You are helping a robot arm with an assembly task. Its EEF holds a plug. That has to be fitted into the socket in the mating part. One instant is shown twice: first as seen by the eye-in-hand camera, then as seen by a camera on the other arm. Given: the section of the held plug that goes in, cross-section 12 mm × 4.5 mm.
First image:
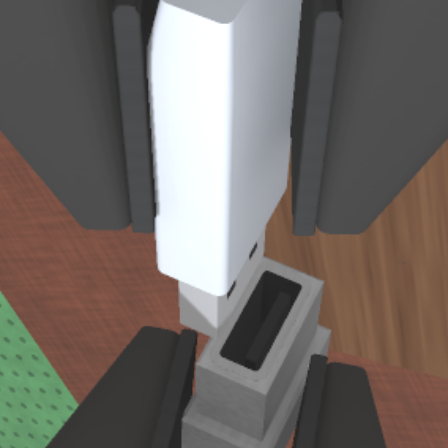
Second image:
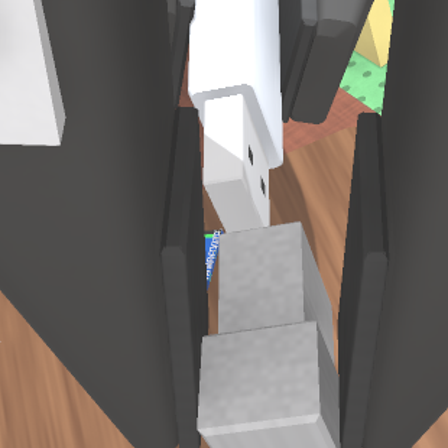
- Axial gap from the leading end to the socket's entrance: 7 mm
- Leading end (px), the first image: [222, 288]
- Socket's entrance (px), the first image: [261, 319]
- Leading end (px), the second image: [237, 214]
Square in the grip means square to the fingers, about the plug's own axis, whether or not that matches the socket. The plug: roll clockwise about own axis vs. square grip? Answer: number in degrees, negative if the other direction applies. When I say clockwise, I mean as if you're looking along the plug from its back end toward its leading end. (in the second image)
25
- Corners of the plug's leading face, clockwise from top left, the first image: [228, 239], [264, 254], [216, 340], [178, 324]
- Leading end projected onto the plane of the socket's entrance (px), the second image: [237, 265]
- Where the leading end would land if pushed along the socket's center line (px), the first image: [222, 319]
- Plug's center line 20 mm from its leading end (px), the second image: [237, 80]
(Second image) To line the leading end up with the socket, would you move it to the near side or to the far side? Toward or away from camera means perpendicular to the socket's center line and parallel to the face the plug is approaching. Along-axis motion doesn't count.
Far side
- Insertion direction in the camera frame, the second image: [0.03, 0.89, -0.46]
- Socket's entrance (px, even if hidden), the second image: [278, 269]
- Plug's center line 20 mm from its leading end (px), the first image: [224, 181]
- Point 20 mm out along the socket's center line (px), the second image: [275, 129]
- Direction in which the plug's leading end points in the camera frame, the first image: [-0.06, 0.58, 0.81]
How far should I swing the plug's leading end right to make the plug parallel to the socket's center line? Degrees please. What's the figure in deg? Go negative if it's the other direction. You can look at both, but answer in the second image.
0
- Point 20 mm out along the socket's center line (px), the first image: [268, 221]
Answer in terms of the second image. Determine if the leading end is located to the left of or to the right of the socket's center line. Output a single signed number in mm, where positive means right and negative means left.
-4
